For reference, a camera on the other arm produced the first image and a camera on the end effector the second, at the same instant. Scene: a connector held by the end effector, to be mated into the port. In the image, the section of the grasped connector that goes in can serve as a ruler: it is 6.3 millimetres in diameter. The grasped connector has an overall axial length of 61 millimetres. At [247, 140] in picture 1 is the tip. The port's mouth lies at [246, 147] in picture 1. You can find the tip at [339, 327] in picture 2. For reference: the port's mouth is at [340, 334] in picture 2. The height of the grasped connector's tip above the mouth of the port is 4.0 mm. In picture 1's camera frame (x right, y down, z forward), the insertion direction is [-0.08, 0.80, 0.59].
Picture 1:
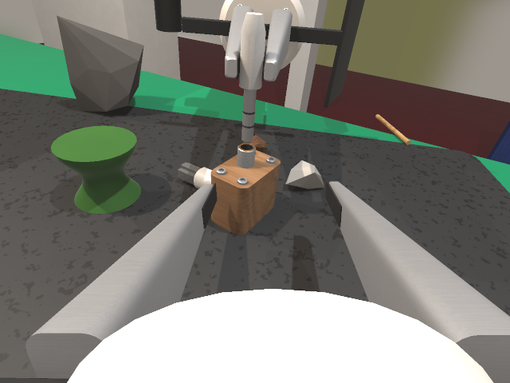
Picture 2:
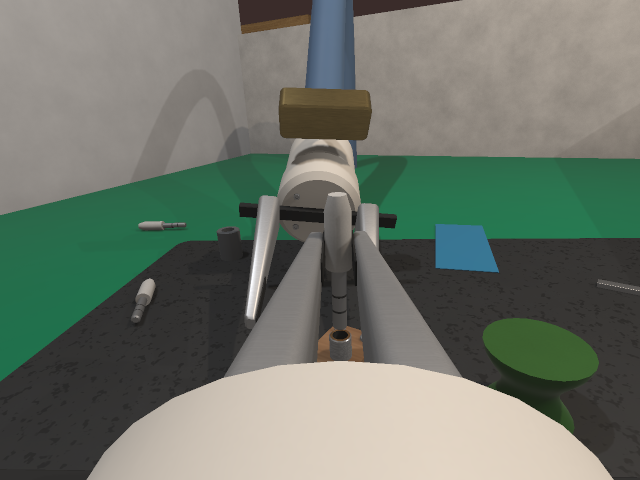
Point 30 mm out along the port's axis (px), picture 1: [250, 94]
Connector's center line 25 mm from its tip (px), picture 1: [249, 96]
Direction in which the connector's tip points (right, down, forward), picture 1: [-0.07, 0.81, 0.59]
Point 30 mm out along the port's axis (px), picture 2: [338, 275]
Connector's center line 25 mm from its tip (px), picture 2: [338, 277]
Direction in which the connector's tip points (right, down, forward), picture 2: [0.04, 0.93, 0.36]
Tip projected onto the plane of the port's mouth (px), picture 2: [340, 334]
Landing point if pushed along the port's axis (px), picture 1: [246, 147]
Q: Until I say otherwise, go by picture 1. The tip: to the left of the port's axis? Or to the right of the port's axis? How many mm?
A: 0.0 mm
